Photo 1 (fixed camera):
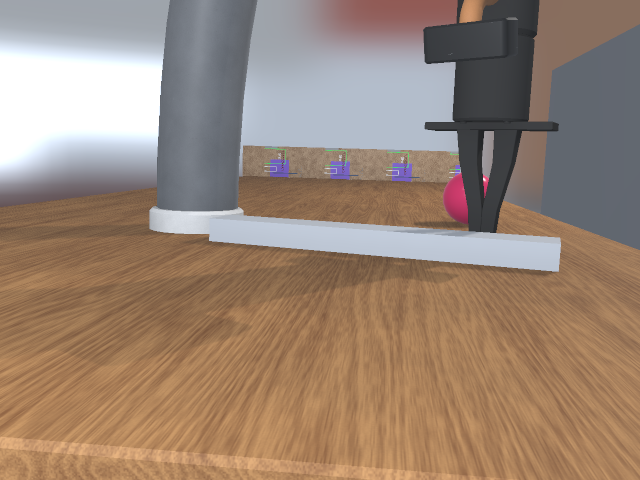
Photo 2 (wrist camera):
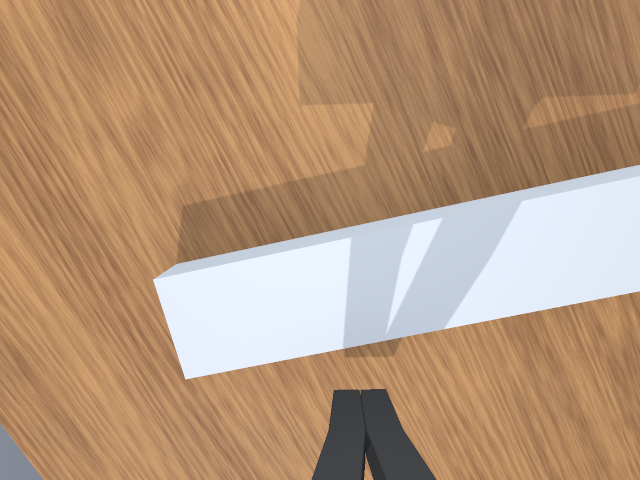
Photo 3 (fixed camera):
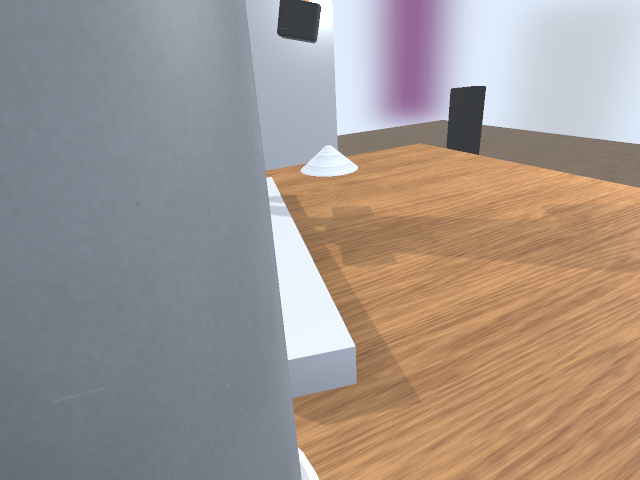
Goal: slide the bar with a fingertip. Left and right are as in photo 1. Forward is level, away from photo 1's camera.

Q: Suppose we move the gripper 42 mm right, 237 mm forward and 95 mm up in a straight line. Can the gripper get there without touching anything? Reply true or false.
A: true
